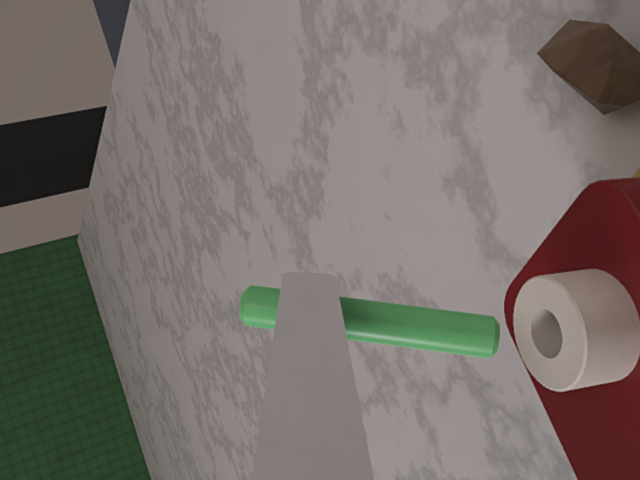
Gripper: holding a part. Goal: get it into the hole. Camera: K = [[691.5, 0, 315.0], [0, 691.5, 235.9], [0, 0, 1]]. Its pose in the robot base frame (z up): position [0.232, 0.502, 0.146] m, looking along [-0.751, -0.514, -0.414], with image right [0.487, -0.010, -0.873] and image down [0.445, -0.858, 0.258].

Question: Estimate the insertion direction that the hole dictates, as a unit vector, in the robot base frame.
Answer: [0.19, -0.09, -0.98]

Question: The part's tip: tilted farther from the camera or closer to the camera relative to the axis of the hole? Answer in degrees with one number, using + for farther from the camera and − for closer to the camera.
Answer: -22

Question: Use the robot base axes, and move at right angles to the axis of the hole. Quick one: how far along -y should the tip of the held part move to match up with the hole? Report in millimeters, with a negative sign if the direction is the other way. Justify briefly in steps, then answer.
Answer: Move down in the image ≈ 0.6 mm, along [0.65, -0.74, 0.19]
Move farther from the camera ≈ 0.2 mm, along [-0.74, -0.67, -0.08]
y: 0.6 × -0.74 + 0.2 × -0.67 = -0.6 mm
=> 0.6

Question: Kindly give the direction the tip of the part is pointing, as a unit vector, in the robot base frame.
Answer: [0.62, -0.05, -0.78]

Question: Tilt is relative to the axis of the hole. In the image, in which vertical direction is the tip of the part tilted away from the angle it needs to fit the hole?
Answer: Down

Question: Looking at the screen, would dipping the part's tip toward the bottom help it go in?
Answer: No

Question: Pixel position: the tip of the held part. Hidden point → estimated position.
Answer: (497, 337)

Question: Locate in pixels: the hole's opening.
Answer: (546, 333)

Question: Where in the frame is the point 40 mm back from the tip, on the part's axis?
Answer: (277, 308)

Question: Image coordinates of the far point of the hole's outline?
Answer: (531, 335)

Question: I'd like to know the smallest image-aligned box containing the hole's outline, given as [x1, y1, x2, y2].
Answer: [530, 308, 562, 358]

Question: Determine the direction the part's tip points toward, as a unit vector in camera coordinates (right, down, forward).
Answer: [0.99, 0.12, -0.12]

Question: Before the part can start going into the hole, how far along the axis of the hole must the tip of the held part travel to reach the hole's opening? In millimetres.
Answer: 10.3 mm

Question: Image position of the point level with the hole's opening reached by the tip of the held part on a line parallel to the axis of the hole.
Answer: (546, 330)

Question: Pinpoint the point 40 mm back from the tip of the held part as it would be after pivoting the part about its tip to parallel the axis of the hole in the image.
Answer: (281, 372)

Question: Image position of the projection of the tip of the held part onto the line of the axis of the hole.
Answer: (497, 341)
